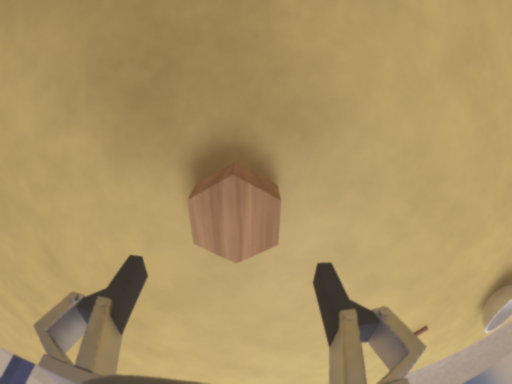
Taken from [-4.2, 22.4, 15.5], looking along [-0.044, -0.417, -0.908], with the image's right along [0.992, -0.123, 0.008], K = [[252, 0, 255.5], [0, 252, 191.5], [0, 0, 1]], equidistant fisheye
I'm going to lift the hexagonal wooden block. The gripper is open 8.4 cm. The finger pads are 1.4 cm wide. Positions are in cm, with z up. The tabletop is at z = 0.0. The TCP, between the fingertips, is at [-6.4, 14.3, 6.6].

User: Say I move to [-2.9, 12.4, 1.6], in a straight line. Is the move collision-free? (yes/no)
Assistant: no
